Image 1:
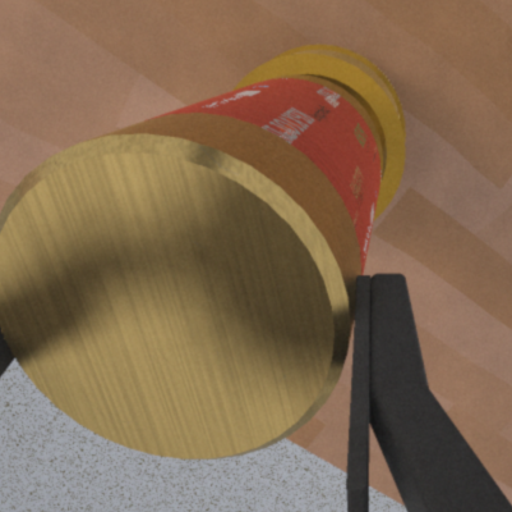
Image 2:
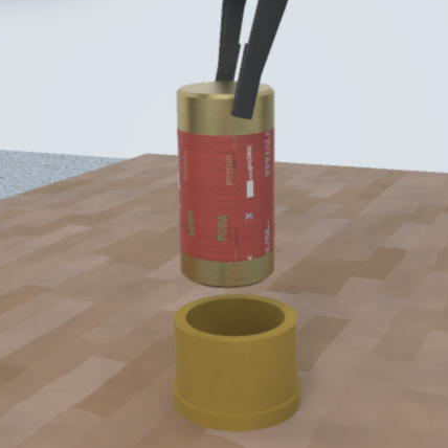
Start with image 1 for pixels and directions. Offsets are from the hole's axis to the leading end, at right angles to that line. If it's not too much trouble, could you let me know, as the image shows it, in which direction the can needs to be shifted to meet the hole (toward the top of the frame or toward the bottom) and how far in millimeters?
Toward the bottom of the frame, 3.8 mm
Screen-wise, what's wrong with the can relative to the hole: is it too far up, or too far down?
It's too far up on the screen.
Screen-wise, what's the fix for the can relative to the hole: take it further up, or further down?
Take it further down on the screen.
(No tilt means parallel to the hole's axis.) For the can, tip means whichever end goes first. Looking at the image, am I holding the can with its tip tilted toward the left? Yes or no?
No
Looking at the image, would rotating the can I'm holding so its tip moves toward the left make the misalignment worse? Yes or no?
No
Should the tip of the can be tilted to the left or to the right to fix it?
The tip should be tilted to the left.
